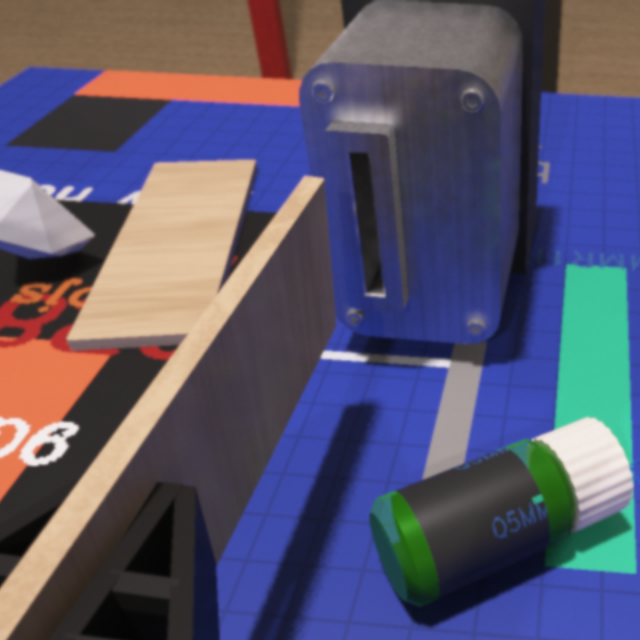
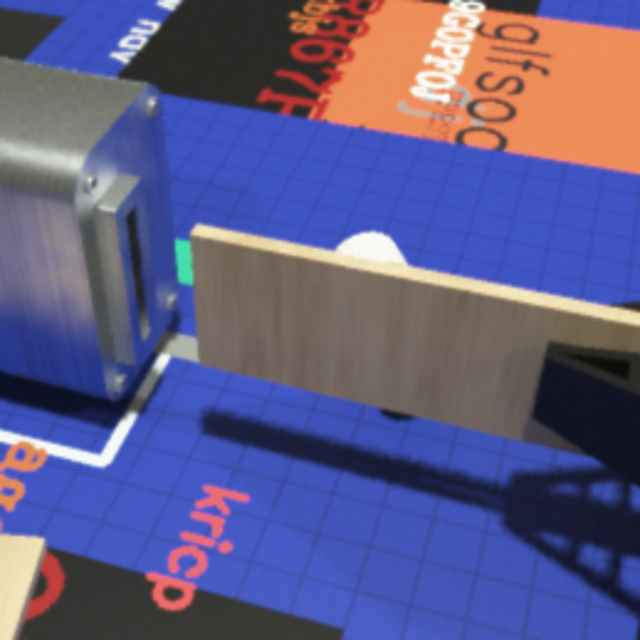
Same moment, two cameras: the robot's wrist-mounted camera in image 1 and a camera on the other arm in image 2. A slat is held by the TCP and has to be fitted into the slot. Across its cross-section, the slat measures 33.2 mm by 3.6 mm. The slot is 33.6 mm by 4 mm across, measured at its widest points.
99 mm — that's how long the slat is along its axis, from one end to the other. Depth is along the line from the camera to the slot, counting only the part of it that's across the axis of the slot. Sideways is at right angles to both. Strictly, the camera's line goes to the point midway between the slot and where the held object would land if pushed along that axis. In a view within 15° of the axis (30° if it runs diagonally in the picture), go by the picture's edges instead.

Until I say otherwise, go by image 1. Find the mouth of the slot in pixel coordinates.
(366, 228)

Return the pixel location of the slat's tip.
(322, 255)

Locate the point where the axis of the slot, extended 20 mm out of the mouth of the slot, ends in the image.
(341, 280)

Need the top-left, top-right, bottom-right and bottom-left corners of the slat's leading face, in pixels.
(305, 175), (324, 178), (336, 325), (320, 323)

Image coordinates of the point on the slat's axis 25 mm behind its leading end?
(278, 329)

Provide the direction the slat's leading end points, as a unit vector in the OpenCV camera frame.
[0.12, -0.64, 0.76]

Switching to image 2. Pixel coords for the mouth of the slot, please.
(139, 276)

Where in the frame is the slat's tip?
(197, 297)

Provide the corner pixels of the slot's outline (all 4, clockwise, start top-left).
(135, 206), (150, 328), (142, 340), (126, 217)

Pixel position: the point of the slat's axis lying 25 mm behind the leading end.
(314, 323)

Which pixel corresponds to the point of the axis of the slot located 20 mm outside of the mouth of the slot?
(227, 296)

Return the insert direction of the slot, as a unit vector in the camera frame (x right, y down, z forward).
[-0.94, -0.22, 0.24]

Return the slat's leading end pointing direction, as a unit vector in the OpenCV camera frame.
[-0.94, -0.21, 0.26]

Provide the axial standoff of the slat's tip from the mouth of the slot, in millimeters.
15 mm

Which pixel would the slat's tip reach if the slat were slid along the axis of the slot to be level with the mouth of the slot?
(128, 281)

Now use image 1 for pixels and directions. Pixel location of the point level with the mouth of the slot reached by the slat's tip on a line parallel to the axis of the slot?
(343, 217)

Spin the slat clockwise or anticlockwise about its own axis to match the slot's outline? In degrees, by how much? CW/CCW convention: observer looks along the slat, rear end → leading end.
anticlockwise, 3°

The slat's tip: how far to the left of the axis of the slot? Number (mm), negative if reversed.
+5

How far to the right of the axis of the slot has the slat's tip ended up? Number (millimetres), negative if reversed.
-5

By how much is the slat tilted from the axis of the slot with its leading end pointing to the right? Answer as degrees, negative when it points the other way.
+1

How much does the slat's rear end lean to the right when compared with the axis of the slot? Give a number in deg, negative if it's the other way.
-1

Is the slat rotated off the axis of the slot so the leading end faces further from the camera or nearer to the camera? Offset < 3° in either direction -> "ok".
ok

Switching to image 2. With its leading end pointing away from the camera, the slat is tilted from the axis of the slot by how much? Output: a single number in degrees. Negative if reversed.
+1

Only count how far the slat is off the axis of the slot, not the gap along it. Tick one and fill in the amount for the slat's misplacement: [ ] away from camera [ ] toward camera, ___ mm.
Toward camera, 5 mm
